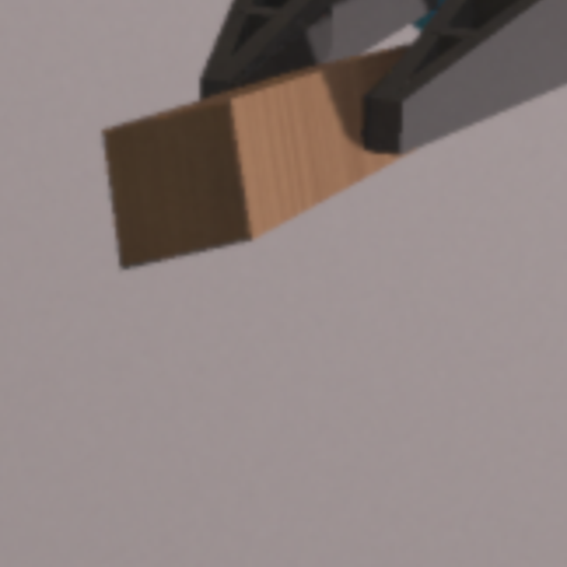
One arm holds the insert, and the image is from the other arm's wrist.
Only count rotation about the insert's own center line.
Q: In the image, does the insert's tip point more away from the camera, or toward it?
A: Toward

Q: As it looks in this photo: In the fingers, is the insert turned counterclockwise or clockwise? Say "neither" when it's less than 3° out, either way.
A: Counterclockwise
